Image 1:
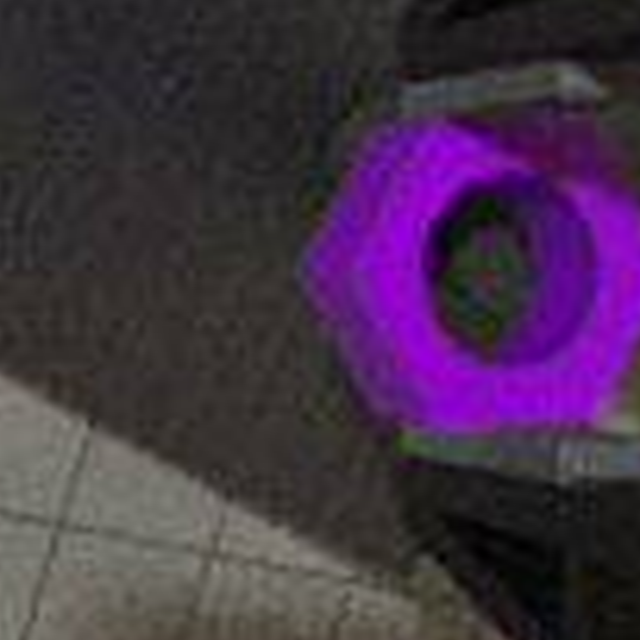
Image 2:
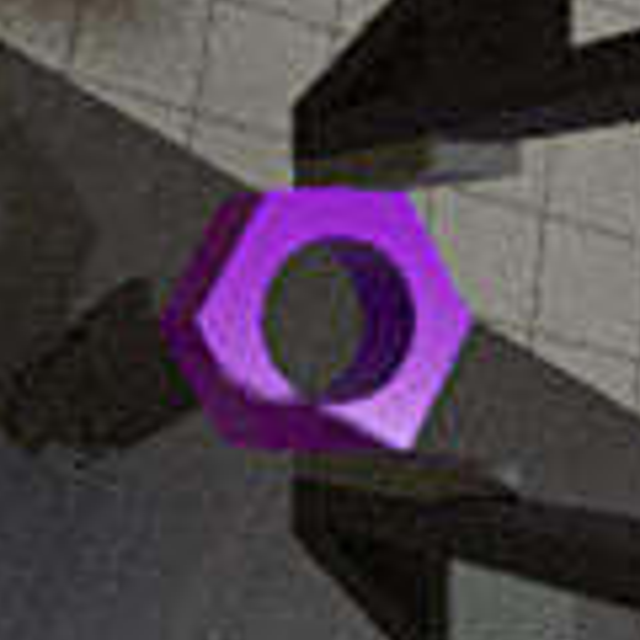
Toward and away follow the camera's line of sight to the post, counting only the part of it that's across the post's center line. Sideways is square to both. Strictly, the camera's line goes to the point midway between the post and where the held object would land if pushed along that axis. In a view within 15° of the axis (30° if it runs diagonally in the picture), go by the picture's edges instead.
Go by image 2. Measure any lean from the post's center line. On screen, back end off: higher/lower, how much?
Lower, 13°

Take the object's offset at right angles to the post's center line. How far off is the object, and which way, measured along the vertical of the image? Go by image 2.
1 mm toward the top

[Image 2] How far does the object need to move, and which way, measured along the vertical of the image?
1 mm toward the bottom

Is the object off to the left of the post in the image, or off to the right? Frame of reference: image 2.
It's off to the right.

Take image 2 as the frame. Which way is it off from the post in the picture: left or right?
Right

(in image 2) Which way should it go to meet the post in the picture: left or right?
Left
